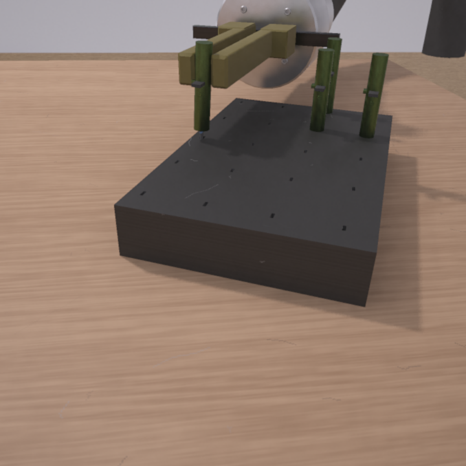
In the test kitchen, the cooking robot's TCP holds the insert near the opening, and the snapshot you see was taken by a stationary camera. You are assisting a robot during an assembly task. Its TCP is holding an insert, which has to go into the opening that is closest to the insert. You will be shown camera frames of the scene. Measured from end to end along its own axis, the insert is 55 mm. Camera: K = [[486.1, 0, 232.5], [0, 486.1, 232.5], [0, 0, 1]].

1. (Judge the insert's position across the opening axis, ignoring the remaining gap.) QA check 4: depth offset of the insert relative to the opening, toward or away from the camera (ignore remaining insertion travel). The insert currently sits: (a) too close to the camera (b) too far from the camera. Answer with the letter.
a
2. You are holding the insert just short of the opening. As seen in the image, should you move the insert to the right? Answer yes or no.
Yes
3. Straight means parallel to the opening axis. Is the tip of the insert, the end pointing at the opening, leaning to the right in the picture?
No
